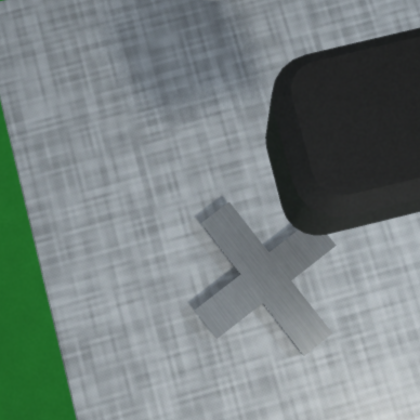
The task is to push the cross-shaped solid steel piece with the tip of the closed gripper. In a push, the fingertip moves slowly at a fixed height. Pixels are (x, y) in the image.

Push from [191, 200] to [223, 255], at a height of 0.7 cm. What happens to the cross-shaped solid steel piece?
It slides, and turns counterclockwise by about 10° (seen from above).
